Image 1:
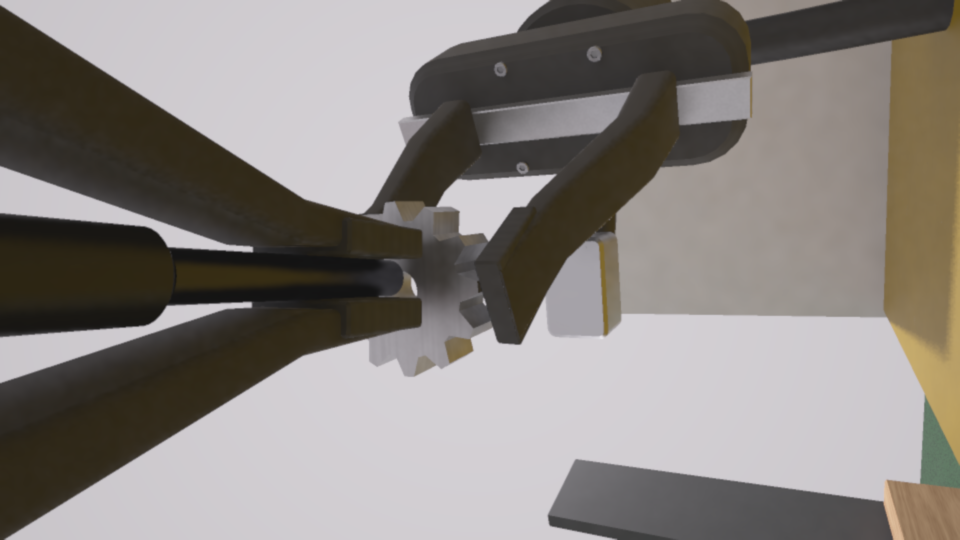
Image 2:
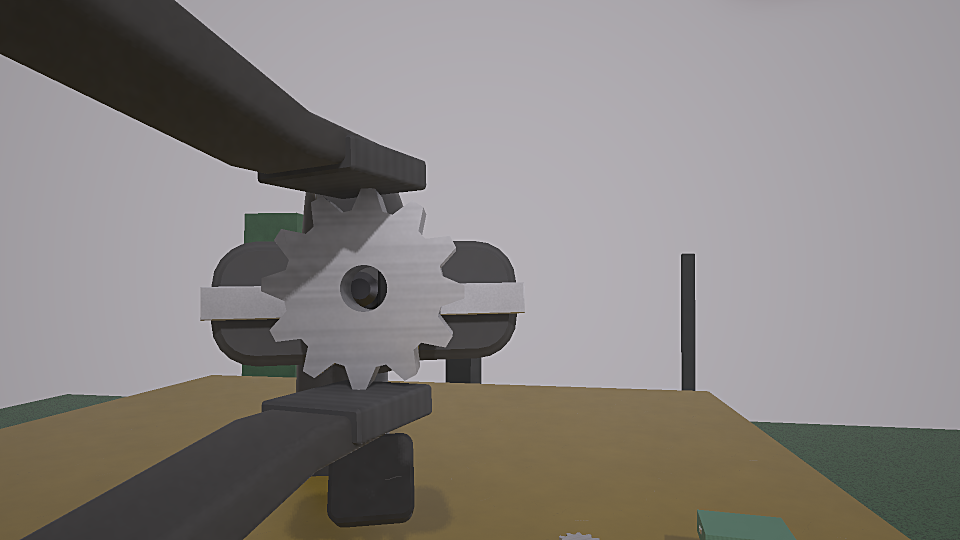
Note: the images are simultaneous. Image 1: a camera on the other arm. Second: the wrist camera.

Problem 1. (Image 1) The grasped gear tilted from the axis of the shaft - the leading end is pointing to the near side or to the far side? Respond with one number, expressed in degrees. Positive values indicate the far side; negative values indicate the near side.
3
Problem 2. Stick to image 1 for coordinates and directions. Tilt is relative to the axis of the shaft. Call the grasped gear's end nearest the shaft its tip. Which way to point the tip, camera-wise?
Toward the camera.
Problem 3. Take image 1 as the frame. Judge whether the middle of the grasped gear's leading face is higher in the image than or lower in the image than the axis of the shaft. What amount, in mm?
3 mm lower
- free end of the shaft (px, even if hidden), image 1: (392, 278)
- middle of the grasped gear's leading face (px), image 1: (399, 290)
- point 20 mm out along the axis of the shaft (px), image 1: (439, 278)
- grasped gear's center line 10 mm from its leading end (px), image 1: (425, 284)
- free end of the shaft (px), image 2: (359, 288)
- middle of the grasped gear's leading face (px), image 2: (372, 288)
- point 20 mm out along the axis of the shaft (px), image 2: (355, 283)
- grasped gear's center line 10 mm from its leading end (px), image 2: (364, 288)
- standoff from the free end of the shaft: 3 mm
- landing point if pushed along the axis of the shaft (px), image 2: (372, 288)
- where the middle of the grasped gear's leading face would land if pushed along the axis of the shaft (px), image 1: (392, 290)
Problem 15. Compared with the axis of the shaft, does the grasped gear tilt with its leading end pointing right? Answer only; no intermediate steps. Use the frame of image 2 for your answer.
yes
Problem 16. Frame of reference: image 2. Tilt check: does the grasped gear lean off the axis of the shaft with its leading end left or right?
right
